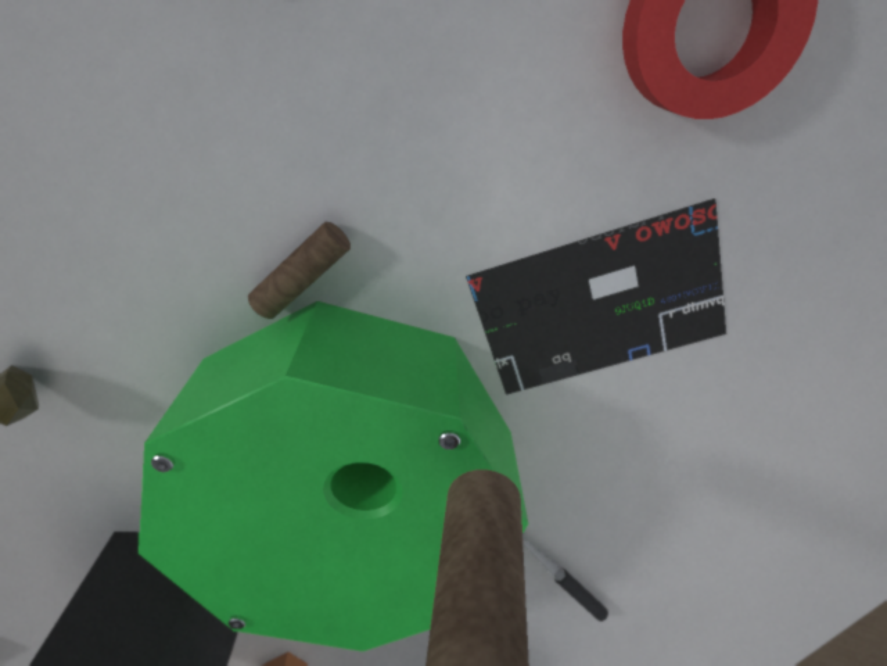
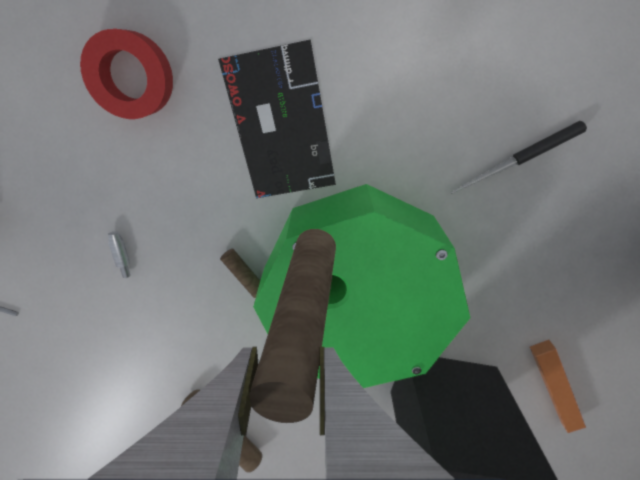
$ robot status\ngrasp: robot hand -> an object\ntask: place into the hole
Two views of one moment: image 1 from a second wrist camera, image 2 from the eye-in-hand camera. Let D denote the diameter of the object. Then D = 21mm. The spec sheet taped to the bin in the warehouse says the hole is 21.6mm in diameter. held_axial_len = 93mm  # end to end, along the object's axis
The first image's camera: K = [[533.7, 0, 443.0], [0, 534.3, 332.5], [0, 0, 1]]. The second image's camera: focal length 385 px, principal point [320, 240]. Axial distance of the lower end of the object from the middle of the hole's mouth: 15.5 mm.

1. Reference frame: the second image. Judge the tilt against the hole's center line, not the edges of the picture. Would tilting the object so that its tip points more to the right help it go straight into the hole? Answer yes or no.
no
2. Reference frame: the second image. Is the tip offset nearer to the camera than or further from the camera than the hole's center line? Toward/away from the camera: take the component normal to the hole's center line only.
Nearer
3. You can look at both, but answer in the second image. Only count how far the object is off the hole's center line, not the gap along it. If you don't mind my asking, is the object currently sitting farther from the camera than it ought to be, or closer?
closer
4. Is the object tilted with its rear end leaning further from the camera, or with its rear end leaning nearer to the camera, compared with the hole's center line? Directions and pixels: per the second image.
Further
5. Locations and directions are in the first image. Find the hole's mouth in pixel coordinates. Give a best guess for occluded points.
[363, 491]
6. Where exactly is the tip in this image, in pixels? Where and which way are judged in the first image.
[483, 498]
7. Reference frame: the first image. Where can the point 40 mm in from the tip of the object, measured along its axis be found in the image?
[478, 626]
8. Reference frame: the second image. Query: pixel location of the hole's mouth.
[329, 291]
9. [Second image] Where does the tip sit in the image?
[316, 246]
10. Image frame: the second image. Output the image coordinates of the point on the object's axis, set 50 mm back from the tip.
[301, 311]
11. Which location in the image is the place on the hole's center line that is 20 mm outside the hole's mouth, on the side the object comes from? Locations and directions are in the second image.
[329, 311]
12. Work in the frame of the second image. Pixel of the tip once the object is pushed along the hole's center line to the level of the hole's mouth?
[316, 233]
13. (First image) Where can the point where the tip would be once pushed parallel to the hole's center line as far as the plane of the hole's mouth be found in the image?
[479, 461]
